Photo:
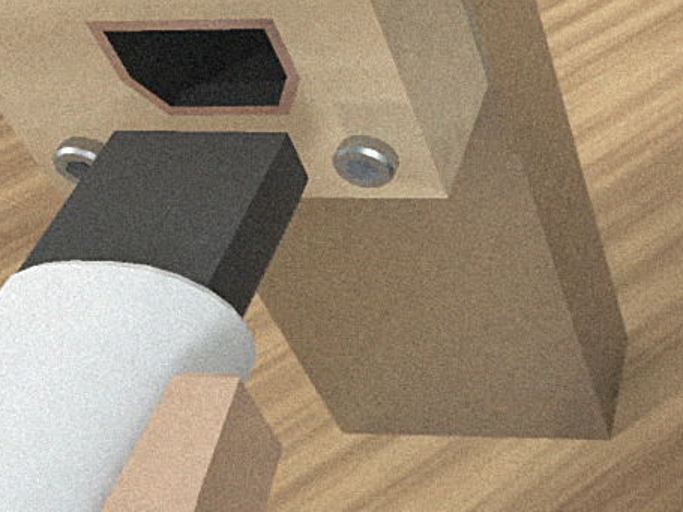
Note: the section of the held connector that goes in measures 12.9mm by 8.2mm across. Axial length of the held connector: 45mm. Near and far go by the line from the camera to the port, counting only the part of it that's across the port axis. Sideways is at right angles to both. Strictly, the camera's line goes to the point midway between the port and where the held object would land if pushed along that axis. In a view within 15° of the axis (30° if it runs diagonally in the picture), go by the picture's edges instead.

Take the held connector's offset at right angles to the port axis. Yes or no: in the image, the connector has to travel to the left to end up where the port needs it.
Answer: Yes
